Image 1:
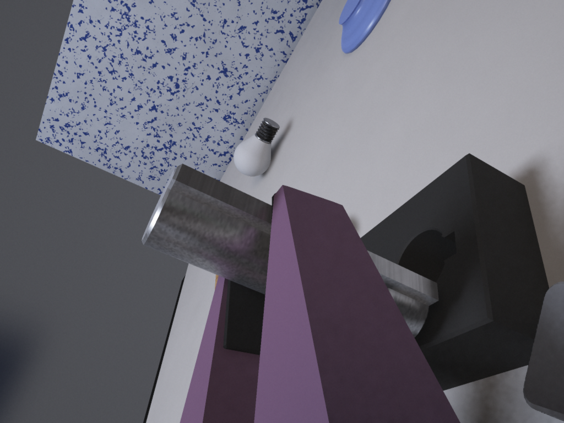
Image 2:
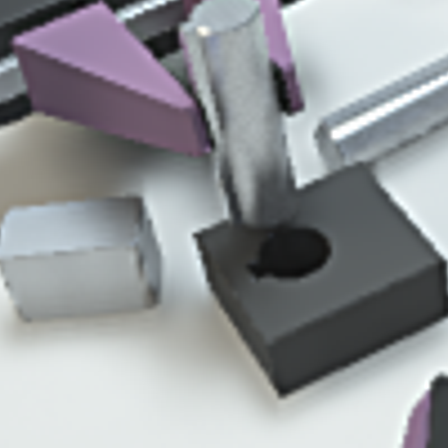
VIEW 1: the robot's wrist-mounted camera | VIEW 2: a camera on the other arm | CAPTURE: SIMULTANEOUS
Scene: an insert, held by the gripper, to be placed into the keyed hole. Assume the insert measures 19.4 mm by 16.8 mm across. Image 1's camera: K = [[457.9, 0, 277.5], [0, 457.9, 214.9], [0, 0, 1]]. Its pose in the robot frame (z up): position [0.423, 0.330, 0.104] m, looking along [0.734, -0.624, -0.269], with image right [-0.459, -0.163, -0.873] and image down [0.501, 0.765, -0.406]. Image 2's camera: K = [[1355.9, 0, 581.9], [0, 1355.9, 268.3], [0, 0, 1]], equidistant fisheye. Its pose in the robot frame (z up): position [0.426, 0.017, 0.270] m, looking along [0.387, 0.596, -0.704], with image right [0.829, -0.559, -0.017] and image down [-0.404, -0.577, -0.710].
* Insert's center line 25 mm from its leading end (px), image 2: [250, 131]
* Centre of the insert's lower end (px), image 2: [267, 206]
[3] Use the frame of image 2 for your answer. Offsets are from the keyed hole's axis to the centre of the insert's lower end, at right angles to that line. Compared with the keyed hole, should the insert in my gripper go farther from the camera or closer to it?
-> It should go closer to the camera.
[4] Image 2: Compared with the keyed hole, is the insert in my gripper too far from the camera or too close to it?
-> It's too far from the camera.
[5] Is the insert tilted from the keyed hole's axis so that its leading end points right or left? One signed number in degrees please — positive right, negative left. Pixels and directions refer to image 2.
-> 0
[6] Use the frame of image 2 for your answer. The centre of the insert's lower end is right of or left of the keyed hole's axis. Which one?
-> Left
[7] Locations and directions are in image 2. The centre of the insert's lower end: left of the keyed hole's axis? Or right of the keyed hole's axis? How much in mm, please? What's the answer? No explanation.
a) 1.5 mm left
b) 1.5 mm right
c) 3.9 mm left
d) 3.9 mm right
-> c
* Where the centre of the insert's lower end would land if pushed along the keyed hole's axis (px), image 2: [270, 218]
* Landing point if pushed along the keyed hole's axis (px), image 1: [419, 318]
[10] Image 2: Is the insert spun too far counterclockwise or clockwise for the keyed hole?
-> Counterclockwise
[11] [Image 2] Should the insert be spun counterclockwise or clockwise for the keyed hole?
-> Clockwise
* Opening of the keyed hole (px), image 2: [294, 252]
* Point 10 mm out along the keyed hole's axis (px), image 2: [287, 223]
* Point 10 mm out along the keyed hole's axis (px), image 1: [387, 247]
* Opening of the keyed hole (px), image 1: [418, 263]
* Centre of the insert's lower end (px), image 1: [405, 312]
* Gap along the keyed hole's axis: 4.0 mm
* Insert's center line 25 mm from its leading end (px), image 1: [314, 272]
